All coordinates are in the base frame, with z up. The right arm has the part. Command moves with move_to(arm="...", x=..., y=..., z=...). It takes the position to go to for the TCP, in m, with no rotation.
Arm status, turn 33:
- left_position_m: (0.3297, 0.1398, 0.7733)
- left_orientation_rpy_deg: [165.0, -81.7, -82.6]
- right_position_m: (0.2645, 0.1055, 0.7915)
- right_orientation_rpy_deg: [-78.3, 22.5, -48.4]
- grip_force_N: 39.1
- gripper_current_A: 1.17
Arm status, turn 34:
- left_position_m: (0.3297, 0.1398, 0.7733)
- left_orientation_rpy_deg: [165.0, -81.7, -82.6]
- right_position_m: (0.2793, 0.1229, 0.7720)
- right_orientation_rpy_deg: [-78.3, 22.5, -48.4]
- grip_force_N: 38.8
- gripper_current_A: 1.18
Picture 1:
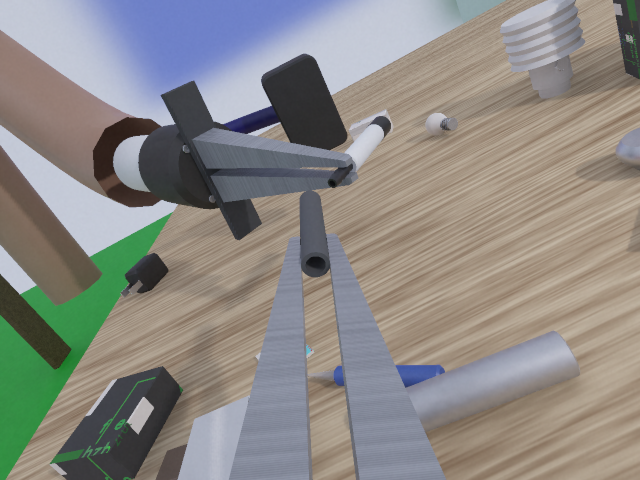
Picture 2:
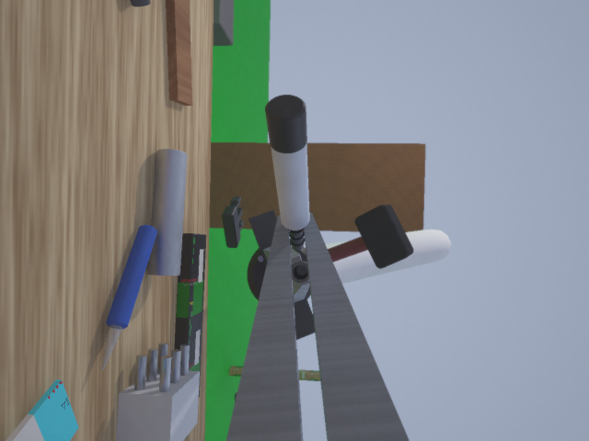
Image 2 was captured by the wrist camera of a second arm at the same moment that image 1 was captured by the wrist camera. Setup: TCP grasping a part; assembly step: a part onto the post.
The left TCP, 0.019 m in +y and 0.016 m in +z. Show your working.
Now at (0.3297, 0.1398, 0.7733)
Move by (0.0000, 0.0190, 0.0160)
x: 0.3297 + 0.0000 = 0.3297
y: 0.1398 + 0.0190 = 0.1588
z: 0.7733 + 0.0160 = 0.7893
Final answer: move_to(arm="left", x=0.3297, y=0.1588, z=0.7893)

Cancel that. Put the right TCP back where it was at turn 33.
move_to(arm="right", x=0.2645, y=0.1055, z=0.7915)
